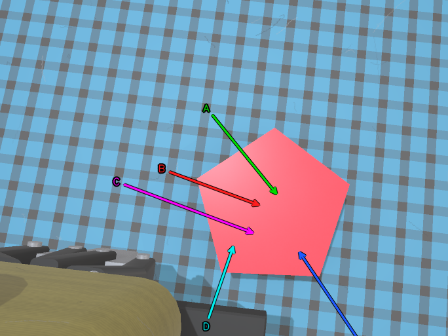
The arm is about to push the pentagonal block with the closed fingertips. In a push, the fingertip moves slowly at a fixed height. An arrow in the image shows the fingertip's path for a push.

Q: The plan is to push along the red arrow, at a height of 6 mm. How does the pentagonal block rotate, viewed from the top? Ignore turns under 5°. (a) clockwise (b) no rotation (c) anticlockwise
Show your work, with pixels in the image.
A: The push goes from [169, 172] to [258, 204].
In the image, it goes mostly right.
The center of mass is at [270, 207].
The push's line passes through the center of mass.
Pushing right, through the center of mass, slides it with almost no turn.
Answer: b
